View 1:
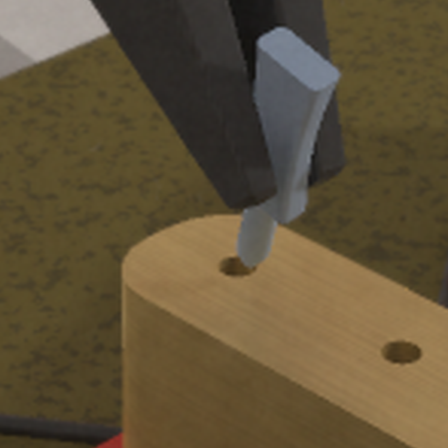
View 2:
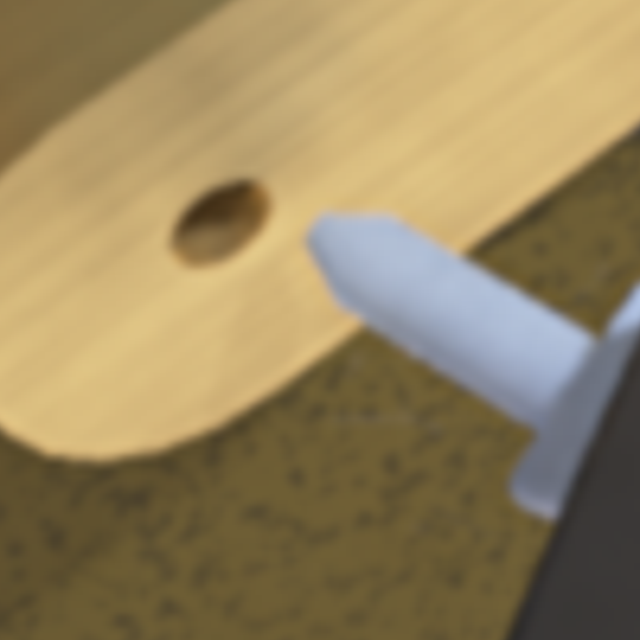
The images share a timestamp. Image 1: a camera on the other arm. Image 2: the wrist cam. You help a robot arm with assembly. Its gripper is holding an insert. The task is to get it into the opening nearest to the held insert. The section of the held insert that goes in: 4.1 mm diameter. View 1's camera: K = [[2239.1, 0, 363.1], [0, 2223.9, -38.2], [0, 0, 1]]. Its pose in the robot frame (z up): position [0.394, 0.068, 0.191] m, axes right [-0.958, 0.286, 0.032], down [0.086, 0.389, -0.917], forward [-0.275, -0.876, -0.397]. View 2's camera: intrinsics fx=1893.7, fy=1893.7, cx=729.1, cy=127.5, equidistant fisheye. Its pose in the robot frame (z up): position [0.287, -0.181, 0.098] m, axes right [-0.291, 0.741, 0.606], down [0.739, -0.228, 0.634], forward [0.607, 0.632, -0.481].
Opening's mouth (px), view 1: (237, 266)
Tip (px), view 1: (249, 261)
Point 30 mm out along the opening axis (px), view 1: (239, 36)
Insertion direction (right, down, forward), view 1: [-0.03, 0.92, 0.40]
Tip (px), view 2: (317, 230)
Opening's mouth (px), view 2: (221, 224)
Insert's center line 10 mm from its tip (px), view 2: (526, 360)
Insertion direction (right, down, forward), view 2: [-0.61, -0.63, 0.48]
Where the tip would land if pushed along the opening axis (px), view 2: (289, 192)
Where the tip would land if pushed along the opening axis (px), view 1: (249, 278)

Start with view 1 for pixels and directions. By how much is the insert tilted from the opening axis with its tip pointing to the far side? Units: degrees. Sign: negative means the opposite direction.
+20

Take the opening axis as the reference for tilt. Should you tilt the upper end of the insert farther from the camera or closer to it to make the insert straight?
farther

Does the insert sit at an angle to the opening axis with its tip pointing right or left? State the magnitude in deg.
Left, 8°

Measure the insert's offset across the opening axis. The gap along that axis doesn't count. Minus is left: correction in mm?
-1 mm

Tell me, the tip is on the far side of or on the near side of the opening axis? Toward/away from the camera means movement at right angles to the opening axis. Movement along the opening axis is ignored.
Near side
